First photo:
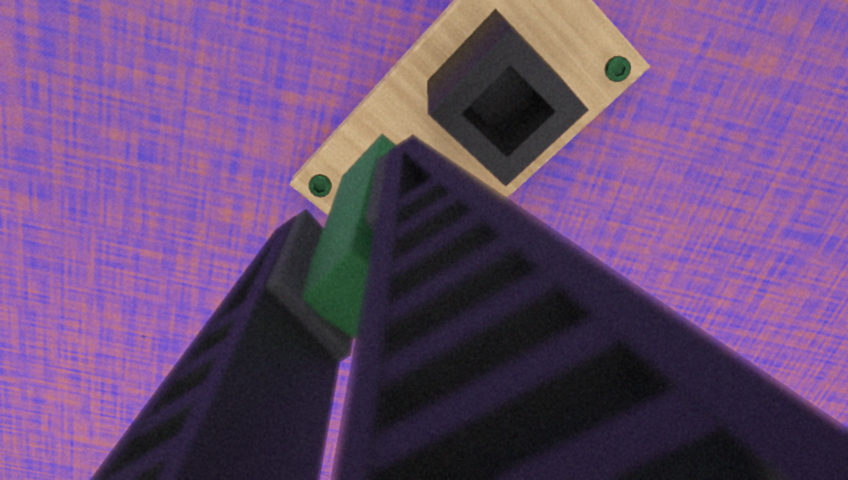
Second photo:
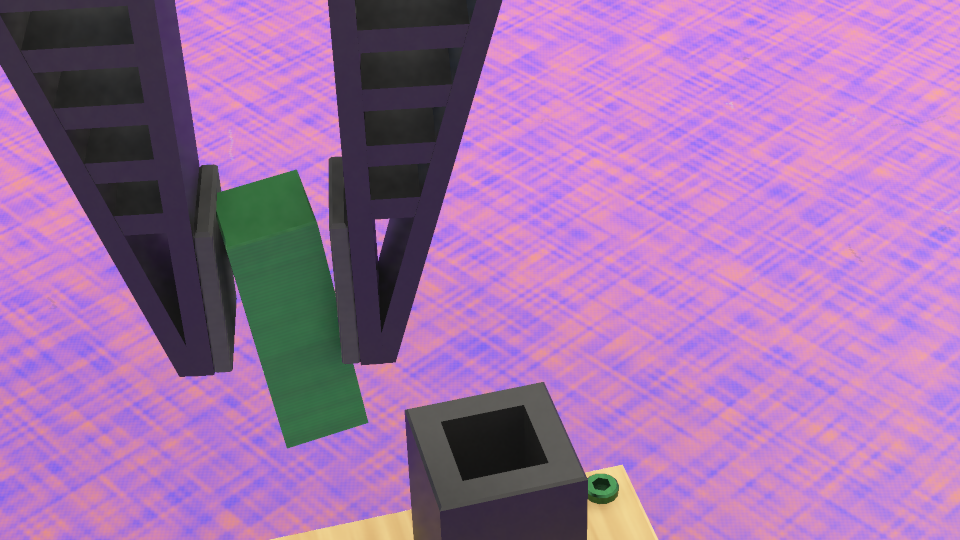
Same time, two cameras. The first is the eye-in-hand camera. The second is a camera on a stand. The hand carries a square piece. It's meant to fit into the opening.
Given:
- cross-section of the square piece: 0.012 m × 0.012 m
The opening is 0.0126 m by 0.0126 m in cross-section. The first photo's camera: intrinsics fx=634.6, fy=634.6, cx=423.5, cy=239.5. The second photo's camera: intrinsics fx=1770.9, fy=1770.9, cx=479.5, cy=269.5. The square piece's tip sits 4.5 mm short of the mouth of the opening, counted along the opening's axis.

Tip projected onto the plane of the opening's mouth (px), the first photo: x=387, y=165
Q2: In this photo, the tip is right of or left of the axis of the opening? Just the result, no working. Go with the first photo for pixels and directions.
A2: Left
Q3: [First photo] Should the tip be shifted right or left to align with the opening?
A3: Right
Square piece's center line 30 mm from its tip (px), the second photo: x=275, y=253
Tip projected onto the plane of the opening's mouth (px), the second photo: x=321, y=431
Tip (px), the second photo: x=318, y=408
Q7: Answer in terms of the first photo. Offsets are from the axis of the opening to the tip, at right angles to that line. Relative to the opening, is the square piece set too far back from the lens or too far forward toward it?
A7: Too far back from the lens, 7.8 mm.
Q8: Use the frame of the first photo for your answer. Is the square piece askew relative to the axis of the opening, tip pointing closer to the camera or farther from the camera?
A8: Closer
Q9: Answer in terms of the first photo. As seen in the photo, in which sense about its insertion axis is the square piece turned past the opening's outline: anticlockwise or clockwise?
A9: anticlockwise
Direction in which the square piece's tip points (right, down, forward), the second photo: [0.13, 0.73, 0.67]
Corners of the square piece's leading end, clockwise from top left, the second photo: x=269, y=393, x=348, y=368, x=368, y=424, x=287, y=450
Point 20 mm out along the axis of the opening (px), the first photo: x=523, y=147
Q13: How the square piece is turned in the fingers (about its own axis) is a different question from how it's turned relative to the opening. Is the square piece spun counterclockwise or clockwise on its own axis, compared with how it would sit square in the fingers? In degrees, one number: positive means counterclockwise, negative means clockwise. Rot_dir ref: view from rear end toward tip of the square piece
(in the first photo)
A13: 13
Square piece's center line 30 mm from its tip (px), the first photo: x=365, y=267
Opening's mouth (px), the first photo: x=508, y=112
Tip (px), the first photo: x=386, y=174
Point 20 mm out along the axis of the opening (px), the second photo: x=490, y=336
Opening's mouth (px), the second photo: x=493, y=442
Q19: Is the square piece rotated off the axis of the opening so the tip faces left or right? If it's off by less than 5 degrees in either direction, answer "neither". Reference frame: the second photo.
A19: Right
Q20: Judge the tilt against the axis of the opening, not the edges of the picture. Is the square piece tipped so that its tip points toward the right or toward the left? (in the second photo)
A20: Its tip points toward the right.
